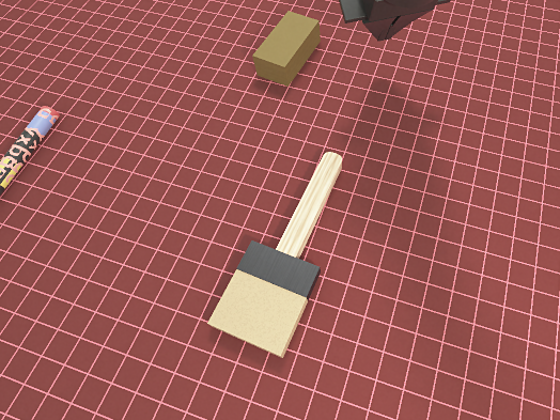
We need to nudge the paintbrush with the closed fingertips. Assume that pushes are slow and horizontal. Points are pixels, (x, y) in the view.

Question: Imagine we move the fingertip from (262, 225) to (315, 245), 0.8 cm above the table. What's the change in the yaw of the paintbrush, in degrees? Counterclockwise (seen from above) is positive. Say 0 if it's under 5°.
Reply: -26

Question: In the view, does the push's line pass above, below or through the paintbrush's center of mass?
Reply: Above it

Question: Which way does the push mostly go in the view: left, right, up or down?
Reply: right
